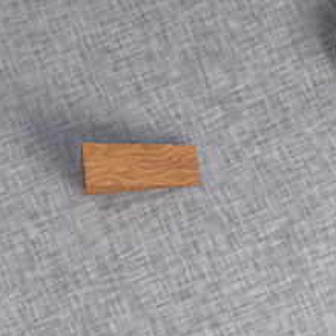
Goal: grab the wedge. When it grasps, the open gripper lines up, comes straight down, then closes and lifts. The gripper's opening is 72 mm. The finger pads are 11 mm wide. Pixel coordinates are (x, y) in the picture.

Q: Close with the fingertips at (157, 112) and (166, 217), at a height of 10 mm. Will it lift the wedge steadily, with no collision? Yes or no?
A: Yes
